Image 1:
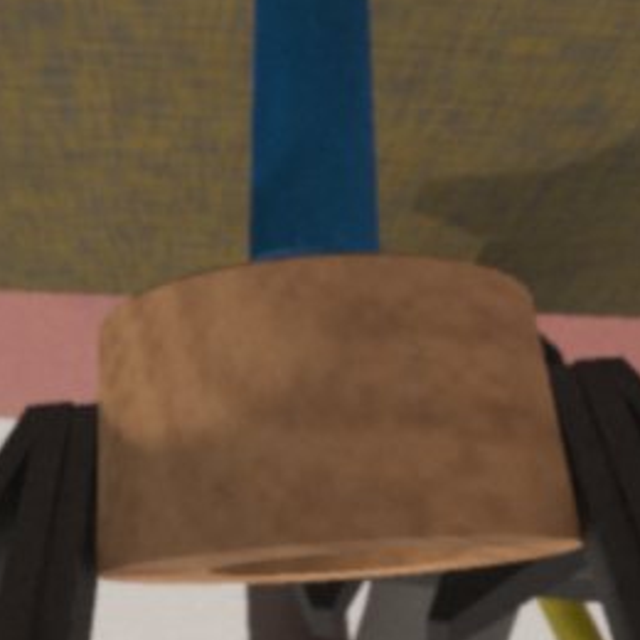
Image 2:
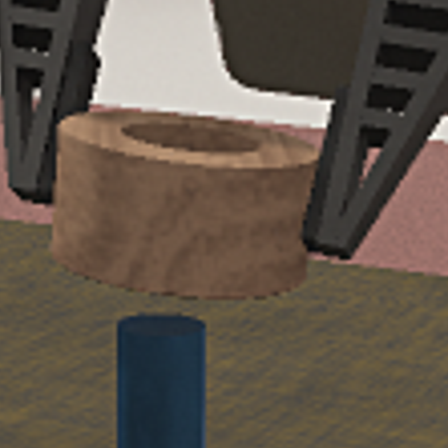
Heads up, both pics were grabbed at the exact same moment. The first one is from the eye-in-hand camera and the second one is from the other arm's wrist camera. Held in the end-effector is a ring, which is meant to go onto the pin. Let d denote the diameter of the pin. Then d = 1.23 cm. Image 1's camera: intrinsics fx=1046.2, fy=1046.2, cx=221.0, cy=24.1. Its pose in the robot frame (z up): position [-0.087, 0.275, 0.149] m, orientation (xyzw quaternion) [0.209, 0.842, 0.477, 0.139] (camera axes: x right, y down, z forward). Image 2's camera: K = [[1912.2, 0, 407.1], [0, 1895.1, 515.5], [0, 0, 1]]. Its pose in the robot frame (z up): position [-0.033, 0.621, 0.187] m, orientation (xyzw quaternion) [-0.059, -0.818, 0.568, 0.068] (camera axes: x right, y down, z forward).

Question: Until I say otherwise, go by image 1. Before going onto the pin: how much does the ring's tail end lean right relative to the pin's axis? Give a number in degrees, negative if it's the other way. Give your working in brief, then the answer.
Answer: Leading end at [312, 323]
10 mm back along its center line: [325, 450]
If it were straight, that would be at [314, 450]
The difference has a component of 11.4 px right
At about 12.73 px/mm, that's 11.4 / 12.73 = 0.9 mm
Its tail end leans asin(0.9 / 10) = 5° that way, so its leading end points left
=> 5
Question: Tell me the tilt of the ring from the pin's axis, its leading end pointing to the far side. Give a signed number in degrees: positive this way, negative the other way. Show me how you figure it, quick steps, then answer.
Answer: If it were straight, the ring would be seen about 75° from end-on
It's seen about 75° from end-on
Its tail end leans 75 - 75 = 0°
=> 0
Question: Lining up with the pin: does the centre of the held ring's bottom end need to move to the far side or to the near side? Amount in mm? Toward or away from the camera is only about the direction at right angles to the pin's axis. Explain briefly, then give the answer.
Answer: Image 1: leading end at [312, 323], pin at [314, 267]
Image 2: leading end at [179, 264], pin at [161, 324]
Let g be the gap along the axis, d the offset away from image 1's camera, and s the offset to the right in image 1
s ≈ -0.2 mm
In image 1 it looks 4.5 mm out along the axis: 0.95 g + 0.3 d = 4.5
In image 2 it looks 8.6 mm out along the axis: 0.97 g - 0.24 d - 0.09 s = 8.6
Solving: g = 7.0 mm, d = -7.3 mm
=> 7.3 mm to the far side
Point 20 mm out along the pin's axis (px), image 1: [316, 502]
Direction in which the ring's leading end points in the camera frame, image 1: [-0.05, -0.85, 0.52]
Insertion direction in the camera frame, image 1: [0.03, -0.86, 0.51]
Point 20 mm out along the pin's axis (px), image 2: [161, 181]
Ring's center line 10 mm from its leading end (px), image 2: [186, 194]
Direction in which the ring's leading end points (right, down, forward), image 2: [-0.13, 0.92, 0.36]
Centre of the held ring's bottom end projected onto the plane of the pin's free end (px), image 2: [179, 312]
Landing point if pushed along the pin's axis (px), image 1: [312, 241]
